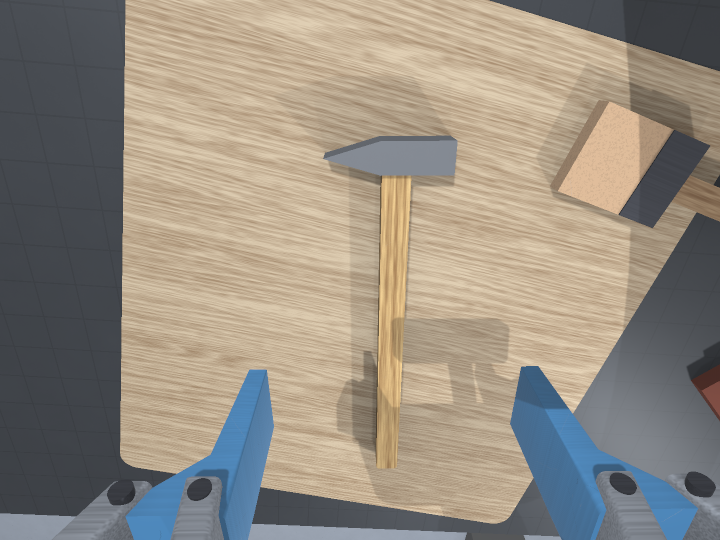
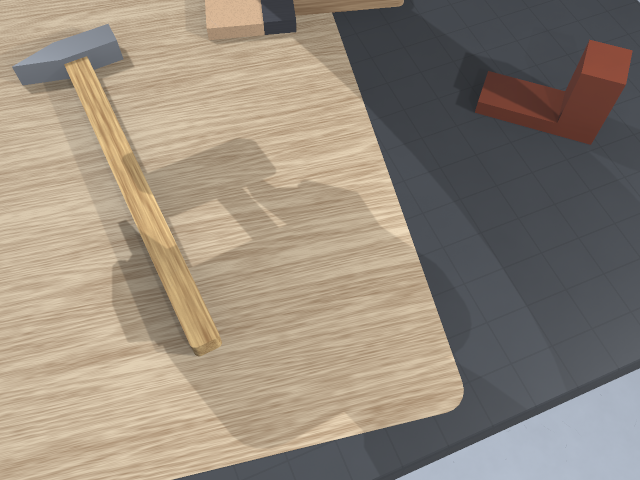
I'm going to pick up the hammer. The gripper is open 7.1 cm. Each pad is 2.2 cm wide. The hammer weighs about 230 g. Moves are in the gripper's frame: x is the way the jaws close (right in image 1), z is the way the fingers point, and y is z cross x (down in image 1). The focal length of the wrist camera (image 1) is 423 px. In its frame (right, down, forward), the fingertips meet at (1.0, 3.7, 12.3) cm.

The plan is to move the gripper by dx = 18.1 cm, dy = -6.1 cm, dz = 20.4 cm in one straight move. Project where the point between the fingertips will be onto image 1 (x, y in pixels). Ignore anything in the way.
(642, 109)

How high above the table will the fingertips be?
-2.8 cm

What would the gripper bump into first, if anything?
The paintbrush

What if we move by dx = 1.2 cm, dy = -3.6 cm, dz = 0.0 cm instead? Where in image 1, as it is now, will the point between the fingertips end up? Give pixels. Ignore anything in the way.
(446, 289)

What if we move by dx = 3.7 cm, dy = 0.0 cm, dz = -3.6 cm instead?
(581, 514)

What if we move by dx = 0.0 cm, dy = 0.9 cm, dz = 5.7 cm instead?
(381, 318)

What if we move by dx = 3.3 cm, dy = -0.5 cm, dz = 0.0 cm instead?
(507, 382)

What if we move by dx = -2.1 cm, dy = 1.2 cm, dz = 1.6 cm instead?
(325, 392)

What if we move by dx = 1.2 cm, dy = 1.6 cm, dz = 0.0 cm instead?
(432, 437)

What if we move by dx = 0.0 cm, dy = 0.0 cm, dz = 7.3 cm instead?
(379, 282)

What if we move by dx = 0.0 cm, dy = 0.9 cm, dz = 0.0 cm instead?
(392, 420)
